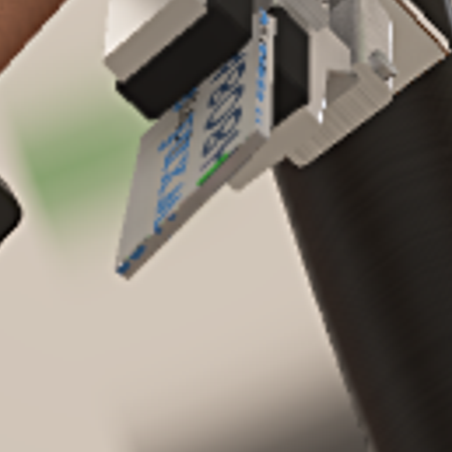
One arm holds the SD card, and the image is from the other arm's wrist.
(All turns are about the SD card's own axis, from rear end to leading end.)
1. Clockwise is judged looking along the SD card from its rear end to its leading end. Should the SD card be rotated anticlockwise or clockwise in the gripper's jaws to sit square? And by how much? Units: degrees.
7° anticlockwise

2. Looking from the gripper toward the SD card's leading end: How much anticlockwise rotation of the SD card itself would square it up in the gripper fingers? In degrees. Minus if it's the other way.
7

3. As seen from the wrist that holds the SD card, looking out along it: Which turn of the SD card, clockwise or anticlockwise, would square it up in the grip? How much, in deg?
7° anticlockwise

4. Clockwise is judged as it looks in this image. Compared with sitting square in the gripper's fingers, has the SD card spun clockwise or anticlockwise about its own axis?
anticlockwise
